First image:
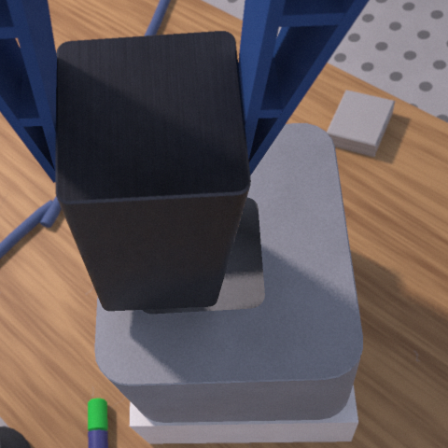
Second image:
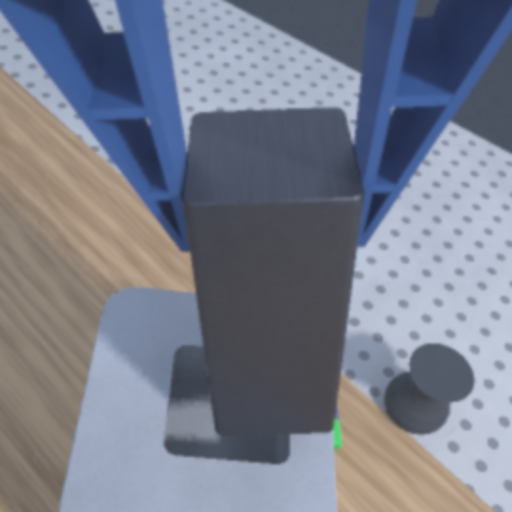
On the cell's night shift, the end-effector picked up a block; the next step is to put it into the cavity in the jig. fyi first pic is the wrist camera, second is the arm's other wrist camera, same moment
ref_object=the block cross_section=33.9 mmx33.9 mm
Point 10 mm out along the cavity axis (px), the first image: (194, 239)

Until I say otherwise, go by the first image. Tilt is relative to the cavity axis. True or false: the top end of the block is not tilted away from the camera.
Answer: True

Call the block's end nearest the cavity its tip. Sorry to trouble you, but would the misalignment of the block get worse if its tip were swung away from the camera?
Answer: Yes
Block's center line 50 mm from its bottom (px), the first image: (152, 183)
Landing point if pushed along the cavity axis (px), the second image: (268, 397)
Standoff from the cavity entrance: 7.7 mm
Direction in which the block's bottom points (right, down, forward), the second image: [0.04, 0.69, 0.72]
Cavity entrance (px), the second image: (230, 401)
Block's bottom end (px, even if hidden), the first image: (156, 253)
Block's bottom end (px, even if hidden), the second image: (272, 385)
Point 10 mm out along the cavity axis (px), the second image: (233, 386)
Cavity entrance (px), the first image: (199, 254)

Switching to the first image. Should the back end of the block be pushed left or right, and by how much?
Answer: Left, 7°

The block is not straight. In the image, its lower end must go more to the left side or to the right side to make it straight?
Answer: right

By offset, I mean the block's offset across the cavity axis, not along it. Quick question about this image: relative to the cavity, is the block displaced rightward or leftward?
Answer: It's displaced leftward.

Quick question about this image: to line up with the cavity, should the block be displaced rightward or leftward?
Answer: It should be displaced rightward.
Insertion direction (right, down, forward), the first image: [0.24, 0.45, 0.86]

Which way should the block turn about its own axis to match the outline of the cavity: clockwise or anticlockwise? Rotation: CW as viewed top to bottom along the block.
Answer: Clockwise

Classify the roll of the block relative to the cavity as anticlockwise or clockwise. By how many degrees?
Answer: Anticlockwise, 2 degrees
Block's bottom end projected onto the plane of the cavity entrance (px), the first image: (161, 264)

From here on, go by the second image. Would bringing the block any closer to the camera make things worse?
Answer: No
